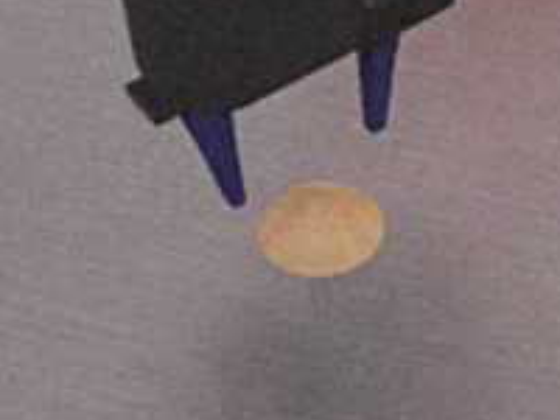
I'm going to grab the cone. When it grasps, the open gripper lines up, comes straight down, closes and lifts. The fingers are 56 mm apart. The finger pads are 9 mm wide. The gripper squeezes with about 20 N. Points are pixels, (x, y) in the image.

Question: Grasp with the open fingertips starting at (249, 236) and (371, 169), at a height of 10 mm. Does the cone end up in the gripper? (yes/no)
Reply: no
